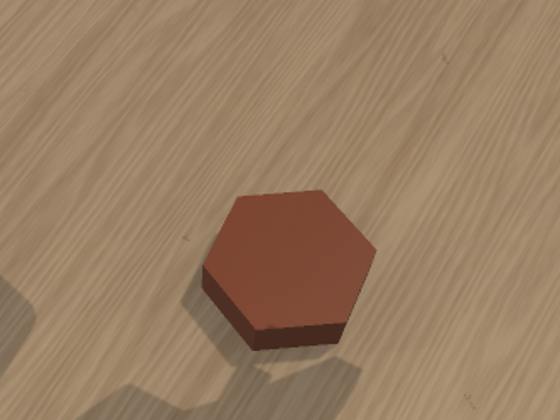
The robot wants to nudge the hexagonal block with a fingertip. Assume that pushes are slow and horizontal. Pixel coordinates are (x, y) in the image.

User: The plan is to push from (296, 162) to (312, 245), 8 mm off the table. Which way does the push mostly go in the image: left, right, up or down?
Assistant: down

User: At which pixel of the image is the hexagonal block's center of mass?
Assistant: (287, 269)

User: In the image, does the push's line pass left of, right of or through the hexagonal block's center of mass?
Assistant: Right of it

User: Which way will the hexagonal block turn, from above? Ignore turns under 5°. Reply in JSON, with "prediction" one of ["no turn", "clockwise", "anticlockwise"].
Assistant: {"prediction": "clockwise"}
